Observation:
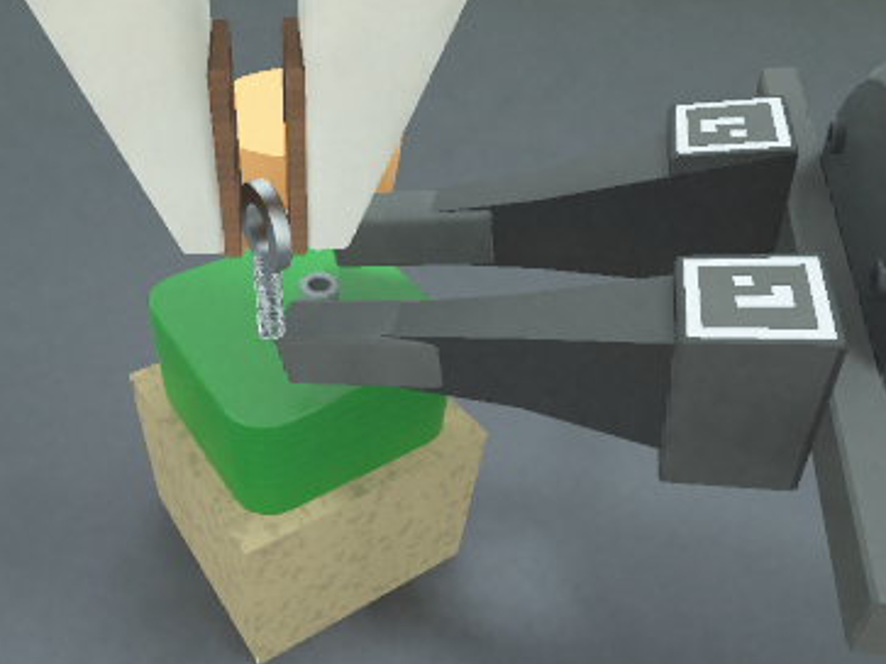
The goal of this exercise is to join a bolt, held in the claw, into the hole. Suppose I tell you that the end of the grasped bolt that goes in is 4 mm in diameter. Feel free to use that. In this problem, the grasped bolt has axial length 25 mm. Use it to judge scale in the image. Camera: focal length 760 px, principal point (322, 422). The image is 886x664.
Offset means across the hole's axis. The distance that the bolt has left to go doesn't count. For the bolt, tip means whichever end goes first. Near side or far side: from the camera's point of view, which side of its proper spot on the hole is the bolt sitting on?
Near side
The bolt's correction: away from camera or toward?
Away from the camera.
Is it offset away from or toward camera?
Toward
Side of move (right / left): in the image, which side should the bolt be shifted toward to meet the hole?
Right
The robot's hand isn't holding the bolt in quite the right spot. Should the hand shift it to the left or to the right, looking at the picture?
It should shift it to the right.
